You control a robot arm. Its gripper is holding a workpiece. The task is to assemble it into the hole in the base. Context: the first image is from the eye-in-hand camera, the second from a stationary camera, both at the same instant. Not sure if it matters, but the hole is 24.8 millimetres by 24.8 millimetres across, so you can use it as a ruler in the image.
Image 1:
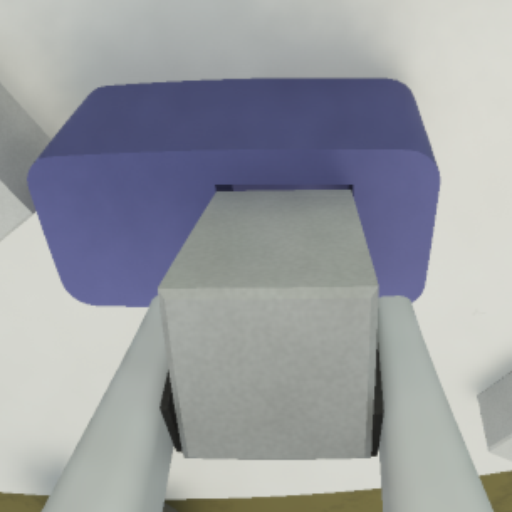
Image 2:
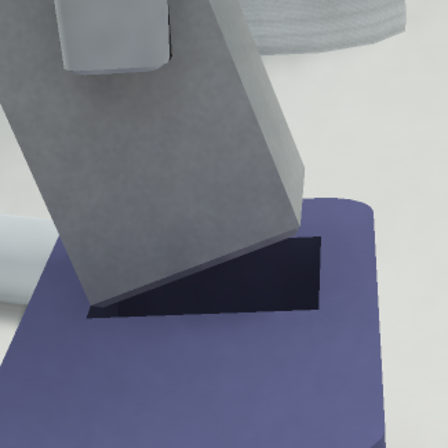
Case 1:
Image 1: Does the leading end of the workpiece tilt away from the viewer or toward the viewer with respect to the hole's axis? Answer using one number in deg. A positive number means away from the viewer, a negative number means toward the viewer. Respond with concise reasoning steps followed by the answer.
Leading end at (285, 252)
30 mm back along its center line: (276, 328)
If it were straight, that would be at (275, 381)
The difference has a component of 44.2 px toward the viewer
At about 4.56 px/mm, that's 44.2 / 4.56 = 9.7 mm
Its tail end leans asin(9.7 / 30) = 19° that way, so its leading end points away from the viewer
So: +19
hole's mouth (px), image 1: (286, 239)
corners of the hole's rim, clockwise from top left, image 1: (215, 184), (353, 184), (349, 287), (228, 287)
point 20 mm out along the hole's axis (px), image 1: (280, 314)
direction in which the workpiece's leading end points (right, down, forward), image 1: [-0.03, -0.35, 0.94]
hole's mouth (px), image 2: (209, 275)
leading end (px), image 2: (205, 241)
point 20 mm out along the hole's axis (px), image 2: (197, 99)
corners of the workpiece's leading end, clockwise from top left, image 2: (125, 247), (300, 180), (295, 235), (103, 307)
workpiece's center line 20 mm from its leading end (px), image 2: (135, 75)
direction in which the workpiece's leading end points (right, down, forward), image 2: [0.39, 0.87, 0.30]
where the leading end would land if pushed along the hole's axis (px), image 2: (207, 275)
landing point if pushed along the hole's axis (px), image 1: (286, 238)

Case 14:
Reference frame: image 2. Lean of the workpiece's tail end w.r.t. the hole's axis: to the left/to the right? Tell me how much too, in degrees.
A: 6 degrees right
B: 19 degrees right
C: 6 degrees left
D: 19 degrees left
D

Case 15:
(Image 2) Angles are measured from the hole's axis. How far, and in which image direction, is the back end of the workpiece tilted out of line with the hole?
19° to the left
